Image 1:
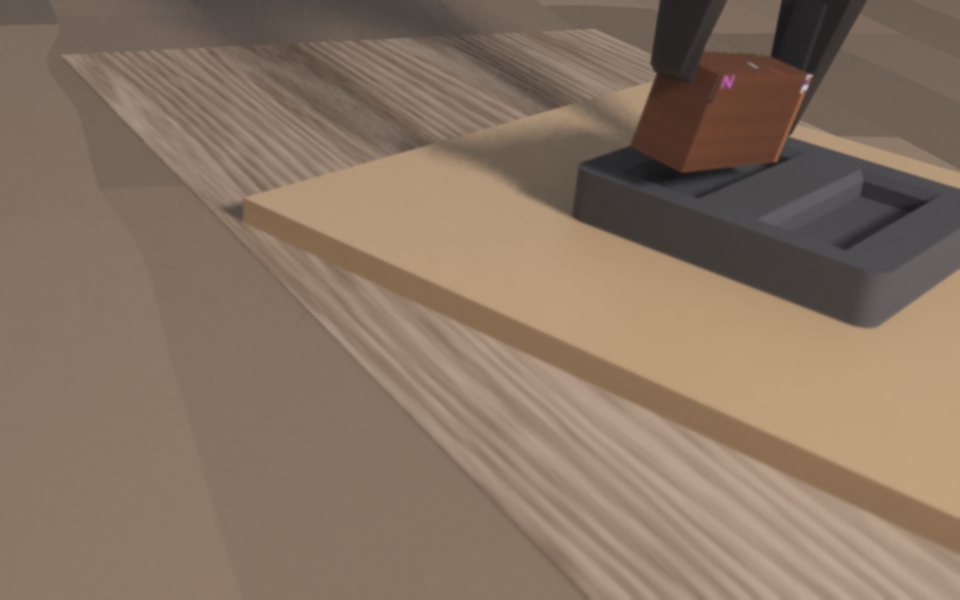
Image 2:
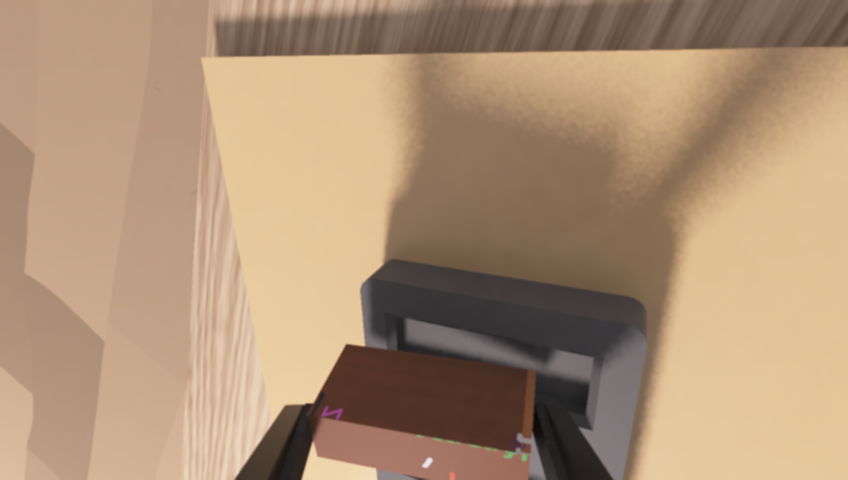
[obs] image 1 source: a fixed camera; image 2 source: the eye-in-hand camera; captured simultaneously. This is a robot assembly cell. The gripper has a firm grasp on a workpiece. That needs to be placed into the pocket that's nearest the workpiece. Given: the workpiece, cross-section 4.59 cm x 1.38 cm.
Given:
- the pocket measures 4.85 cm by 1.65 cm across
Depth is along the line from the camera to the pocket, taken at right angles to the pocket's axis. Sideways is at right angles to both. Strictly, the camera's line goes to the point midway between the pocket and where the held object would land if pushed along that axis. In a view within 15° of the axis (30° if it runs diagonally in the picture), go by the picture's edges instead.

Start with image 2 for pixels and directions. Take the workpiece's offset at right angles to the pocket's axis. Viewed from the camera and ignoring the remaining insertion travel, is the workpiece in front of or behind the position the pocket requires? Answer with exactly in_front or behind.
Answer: behind
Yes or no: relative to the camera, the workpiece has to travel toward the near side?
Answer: Yes
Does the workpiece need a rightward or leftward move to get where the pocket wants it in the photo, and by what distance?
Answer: Rightward, 8.6 mm
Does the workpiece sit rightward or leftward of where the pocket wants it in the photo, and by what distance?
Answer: Leftward, 8.6 mm
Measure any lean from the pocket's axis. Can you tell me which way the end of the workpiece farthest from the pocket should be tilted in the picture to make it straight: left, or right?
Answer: Left
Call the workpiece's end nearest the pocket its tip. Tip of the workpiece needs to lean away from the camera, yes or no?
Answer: Yes
